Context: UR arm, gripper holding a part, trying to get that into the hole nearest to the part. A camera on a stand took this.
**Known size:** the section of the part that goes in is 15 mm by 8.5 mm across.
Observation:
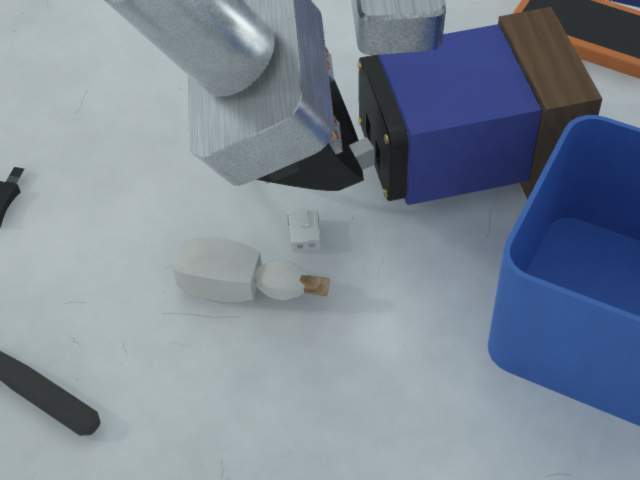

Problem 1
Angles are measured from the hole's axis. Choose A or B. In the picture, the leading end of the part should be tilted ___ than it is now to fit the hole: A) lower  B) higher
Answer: A
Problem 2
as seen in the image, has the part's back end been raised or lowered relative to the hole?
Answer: it's been lowered.
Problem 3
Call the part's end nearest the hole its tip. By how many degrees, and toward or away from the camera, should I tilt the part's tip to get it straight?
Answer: 7 degrees, toward the camera.
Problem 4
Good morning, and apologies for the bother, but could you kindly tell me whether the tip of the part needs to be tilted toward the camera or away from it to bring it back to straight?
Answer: Toward
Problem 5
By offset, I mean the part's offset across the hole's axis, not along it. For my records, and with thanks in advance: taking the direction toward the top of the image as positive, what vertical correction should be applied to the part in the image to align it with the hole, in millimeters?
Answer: -2.6 mm
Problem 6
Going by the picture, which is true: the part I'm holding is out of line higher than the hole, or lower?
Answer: higher
